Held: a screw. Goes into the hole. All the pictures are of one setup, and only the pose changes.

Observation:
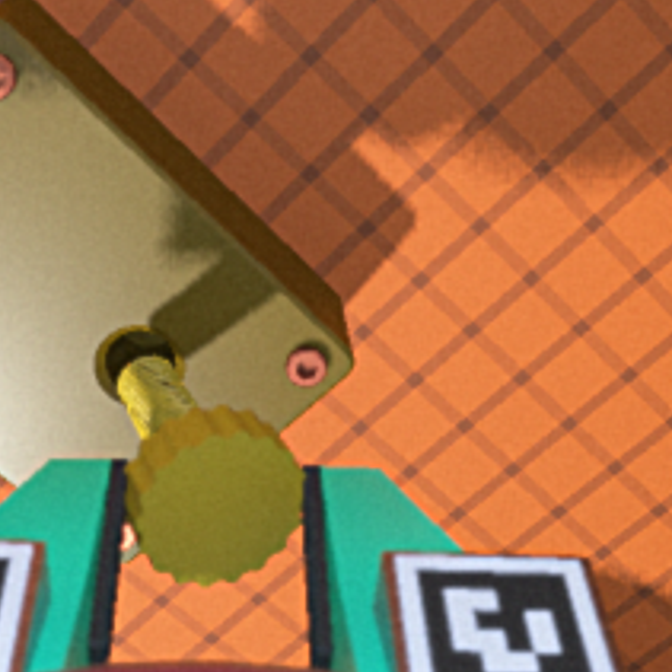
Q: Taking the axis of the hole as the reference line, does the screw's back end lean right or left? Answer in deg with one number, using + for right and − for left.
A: +19
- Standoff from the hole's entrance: 6 mm

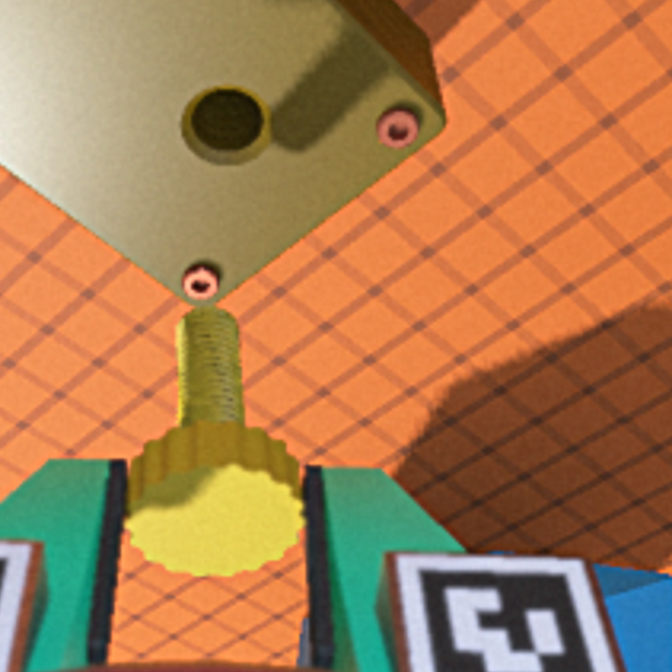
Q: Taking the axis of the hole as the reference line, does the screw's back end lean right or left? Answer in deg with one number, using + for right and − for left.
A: +3
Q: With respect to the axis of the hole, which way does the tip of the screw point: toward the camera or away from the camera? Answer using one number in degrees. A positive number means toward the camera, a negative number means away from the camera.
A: 0
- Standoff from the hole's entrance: 23 mm

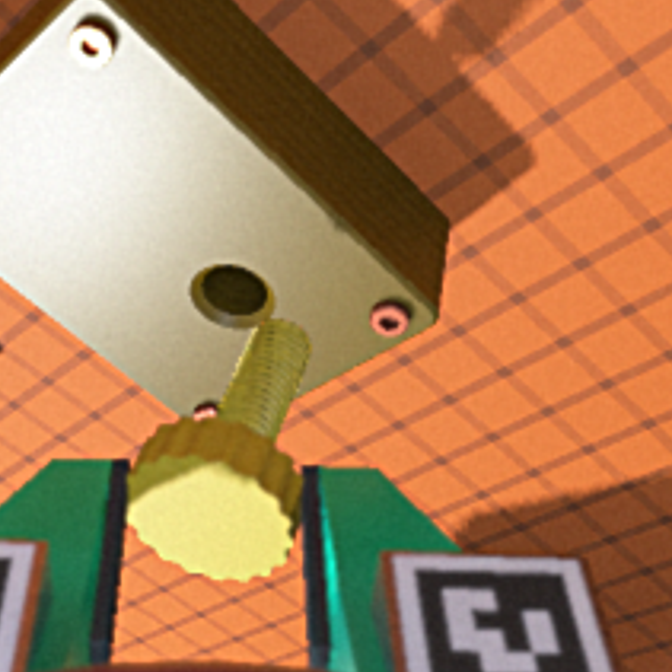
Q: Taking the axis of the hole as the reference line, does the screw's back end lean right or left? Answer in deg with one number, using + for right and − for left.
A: -6
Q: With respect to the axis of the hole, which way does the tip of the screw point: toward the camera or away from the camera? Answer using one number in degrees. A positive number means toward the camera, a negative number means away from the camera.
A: -4
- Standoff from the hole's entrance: 14 mm

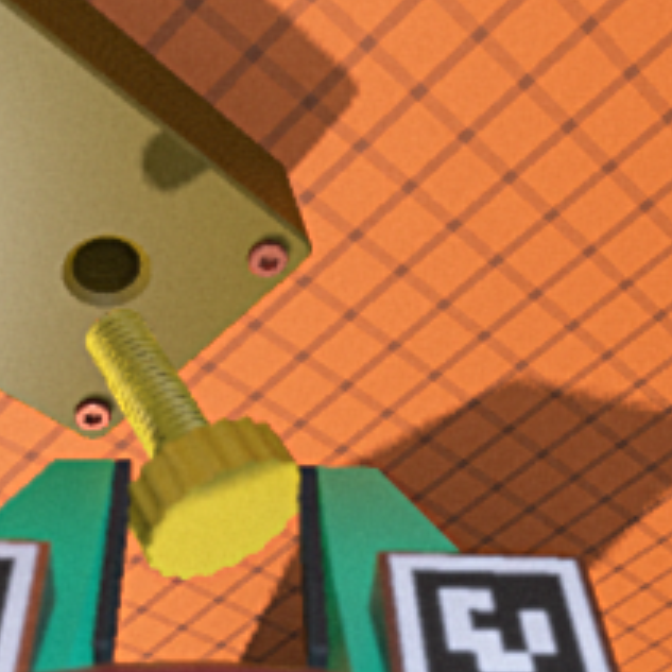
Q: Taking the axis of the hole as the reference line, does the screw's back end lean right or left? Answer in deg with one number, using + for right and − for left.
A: +18
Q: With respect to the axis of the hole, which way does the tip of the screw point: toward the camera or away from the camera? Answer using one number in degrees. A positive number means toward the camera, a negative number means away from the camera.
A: +7
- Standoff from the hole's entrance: 18 mm
